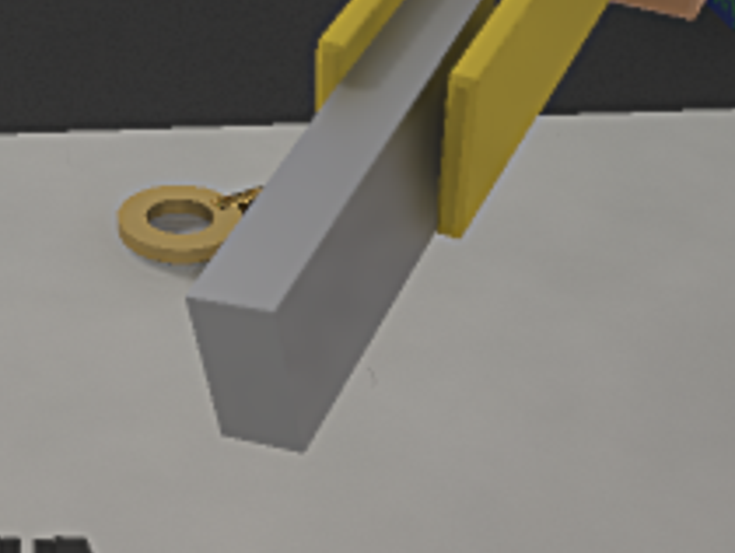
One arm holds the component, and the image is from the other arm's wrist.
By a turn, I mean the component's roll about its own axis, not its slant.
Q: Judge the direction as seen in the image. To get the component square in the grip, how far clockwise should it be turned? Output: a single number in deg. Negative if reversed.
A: +10
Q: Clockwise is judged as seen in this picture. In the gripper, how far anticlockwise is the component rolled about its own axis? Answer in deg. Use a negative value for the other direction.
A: +10
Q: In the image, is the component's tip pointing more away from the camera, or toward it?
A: toward
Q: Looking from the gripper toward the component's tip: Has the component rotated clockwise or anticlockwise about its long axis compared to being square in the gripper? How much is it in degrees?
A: 10° clockwise
